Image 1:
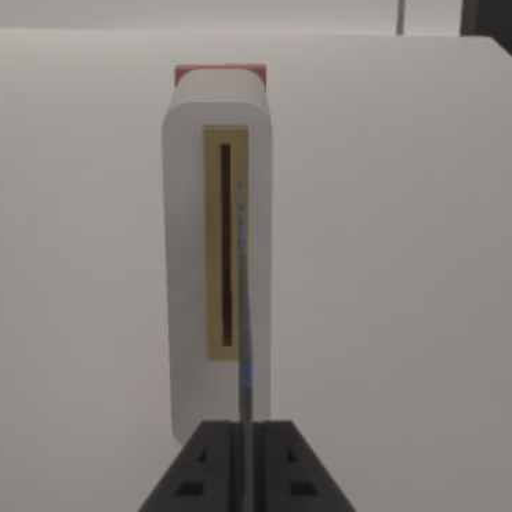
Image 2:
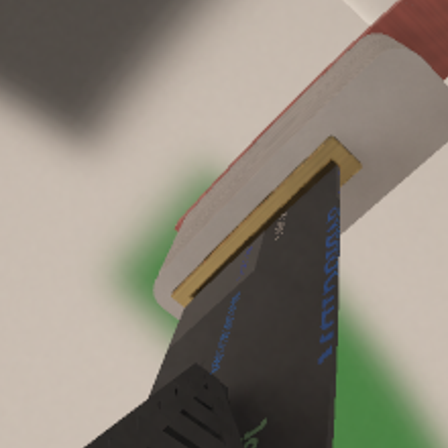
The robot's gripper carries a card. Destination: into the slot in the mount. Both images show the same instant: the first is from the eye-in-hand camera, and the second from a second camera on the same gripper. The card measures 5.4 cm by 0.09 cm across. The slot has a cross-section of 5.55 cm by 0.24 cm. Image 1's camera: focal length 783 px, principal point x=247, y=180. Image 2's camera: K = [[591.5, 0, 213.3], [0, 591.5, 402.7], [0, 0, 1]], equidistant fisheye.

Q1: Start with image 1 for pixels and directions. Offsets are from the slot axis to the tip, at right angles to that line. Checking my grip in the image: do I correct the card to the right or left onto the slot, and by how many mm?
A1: Left, 3 mm

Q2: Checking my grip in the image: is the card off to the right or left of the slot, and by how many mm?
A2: Right, 3 mm

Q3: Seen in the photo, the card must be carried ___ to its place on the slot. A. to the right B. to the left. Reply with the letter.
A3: B

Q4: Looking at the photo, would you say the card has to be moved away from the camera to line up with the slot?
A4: No

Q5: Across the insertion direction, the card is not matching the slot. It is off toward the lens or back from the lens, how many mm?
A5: Back from the lens, 4 mm.

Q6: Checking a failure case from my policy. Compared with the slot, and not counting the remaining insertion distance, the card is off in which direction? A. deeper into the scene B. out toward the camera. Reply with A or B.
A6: A

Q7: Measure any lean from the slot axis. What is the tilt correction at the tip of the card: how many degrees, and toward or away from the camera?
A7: 3° toward the camera
